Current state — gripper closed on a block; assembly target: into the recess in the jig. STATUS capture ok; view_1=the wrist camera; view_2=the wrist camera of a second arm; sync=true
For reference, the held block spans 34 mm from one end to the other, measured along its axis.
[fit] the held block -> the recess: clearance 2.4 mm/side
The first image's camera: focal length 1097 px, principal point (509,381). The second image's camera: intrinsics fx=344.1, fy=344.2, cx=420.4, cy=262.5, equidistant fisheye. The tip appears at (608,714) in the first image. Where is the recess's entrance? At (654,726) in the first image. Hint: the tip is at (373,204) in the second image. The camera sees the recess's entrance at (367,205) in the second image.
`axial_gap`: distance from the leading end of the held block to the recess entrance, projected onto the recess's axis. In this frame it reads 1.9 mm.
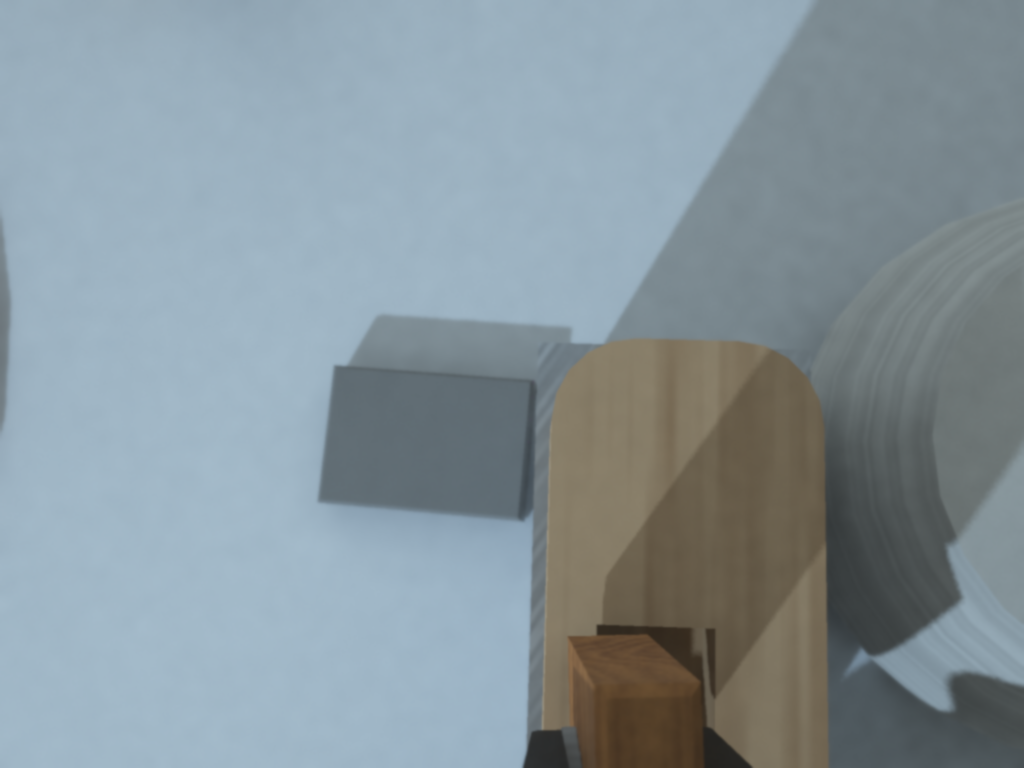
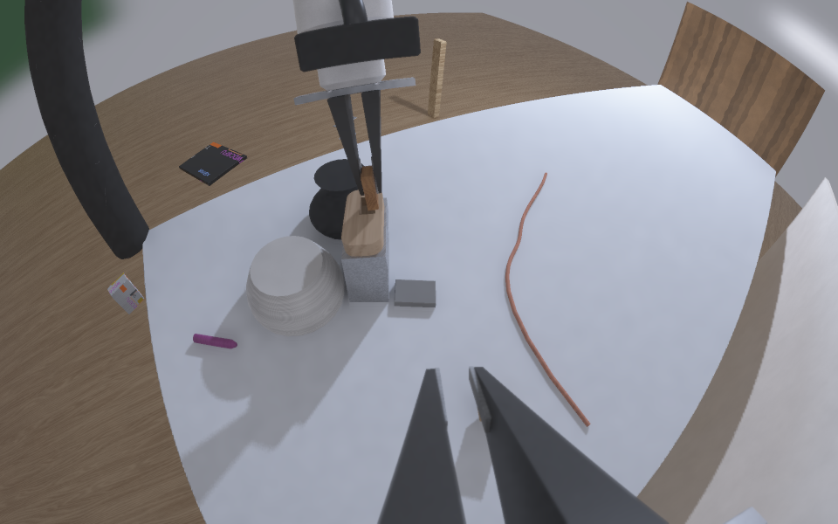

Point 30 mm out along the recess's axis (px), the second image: (362,177)
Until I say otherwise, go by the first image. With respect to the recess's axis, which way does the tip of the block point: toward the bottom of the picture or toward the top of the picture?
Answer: Up
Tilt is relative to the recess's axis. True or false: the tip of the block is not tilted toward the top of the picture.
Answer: False
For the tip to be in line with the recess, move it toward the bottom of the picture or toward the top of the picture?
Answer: Down
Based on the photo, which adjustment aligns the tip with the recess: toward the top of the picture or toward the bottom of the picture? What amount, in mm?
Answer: 2 mm down
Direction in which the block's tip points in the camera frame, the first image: [-0.01, 0.11, 0.99]
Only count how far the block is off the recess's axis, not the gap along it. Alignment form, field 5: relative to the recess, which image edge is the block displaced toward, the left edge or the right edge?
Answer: Left edge
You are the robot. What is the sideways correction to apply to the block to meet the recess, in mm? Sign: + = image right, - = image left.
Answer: +5 mm
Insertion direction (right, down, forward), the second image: [0.04, 0.62, 0.78]
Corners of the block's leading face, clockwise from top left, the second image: (369,199), (377,198), (377,209), (369,210)
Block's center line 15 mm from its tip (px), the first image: (624,743)
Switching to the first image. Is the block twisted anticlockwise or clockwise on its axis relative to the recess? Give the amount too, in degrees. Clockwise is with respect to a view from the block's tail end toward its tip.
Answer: 2.9° anticlockwise
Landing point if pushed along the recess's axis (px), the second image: (373,205)
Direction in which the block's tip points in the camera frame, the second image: [0.08, 0.66, 0.75]
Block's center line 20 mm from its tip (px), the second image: (369,185)
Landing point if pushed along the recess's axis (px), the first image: (607,711)
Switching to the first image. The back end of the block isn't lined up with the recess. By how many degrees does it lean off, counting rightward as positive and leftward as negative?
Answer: +2.0°
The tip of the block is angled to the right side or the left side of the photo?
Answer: It is angled to the left side.
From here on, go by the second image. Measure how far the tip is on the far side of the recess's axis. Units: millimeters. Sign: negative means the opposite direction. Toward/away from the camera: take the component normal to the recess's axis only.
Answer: -2
